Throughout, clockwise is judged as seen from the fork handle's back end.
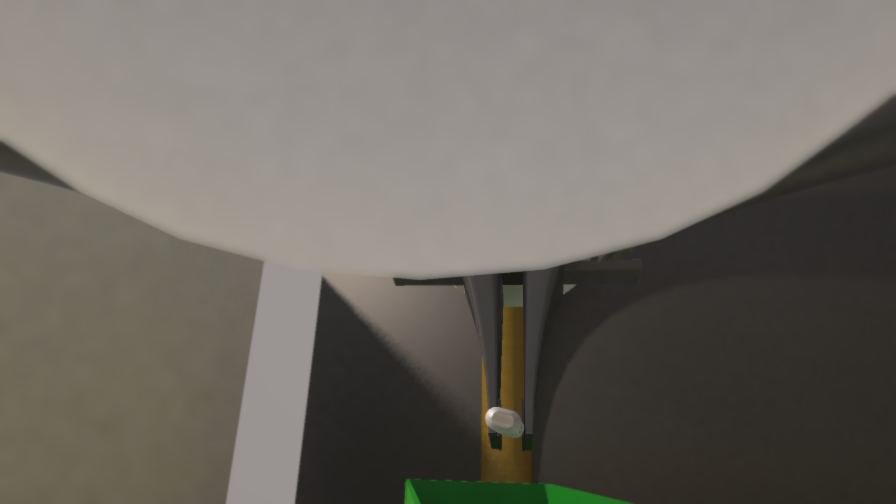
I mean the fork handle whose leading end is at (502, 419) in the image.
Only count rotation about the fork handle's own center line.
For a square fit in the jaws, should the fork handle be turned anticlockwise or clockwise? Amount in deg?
13.9° clockwise
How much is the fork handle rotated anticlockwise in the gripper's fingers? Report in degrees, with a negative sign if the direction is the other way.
13.9
